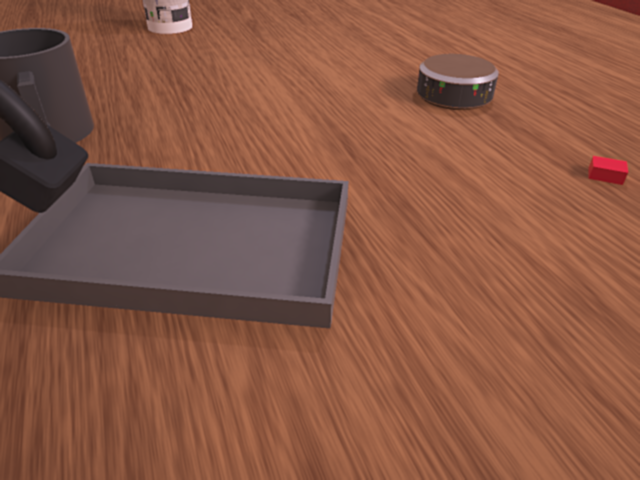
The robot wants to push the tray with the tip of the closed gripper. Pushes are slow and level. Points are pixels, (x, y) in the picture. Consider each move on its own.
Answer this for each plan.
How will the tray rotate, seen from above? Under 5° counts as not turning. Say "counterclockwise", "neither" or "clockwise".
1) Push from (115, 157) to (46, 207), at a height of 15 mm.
counterclockwise
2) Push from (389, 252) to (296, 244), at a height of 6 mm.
neither
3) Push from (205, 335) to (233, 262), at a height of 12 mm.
counterclockwise
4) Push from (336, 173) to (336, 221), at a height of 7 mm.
clockwise
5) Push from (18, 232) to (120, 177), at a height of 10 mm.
clockwise
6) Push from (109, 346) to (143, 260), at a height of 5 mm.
clockwise
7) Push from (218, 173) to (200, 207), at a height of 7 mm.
neither
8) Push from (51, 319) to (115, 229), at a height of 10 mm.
clockwise
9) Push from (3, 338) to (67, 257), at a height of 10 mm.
clockwise
